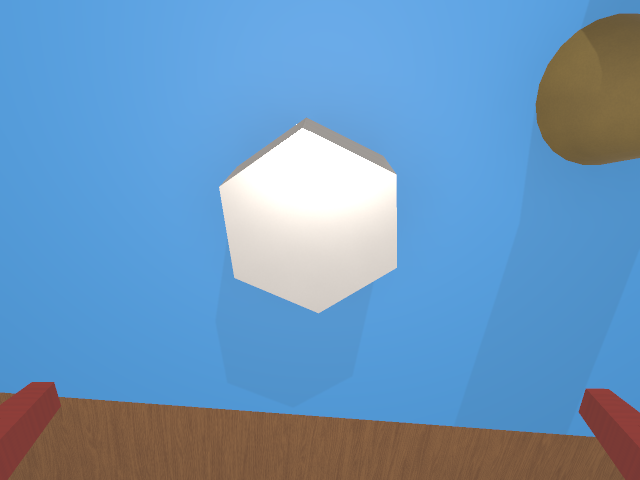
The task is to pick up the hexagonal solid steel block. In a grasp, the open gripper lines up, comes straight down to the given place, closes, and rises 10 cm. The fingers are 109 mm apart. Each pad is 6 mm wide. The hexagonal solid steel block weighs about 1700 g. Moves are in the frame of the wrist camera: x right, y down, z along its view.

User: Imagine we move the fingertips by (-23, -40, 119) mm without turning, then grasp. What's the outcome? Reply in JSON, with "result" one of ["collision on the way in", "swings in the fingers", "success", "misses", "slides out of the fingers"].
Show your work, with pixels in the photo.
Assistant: Open fingertips: (162, 223) and (383, 225)
Their height above the table: 27 mm
Way in: a finger hits the hexagonal solid steel block at (396, 231).
Answer: {"result": "collision on the way in"}

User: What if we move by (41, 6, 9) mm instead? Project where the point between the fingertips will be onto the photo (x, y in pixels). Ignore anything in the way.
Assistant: (498, 409)

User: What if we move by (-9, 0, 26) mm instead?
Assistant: (286, 360)

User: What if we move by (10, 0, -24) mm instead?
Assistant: (383, 457)

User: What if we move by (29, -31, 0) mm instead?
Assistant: (457, 246)

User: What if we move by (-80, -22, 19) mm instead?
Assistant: (0, 283)

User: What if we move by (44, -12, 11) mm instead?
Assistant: (507, 329)

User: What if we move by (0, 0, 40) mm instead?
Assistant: (319, 347)
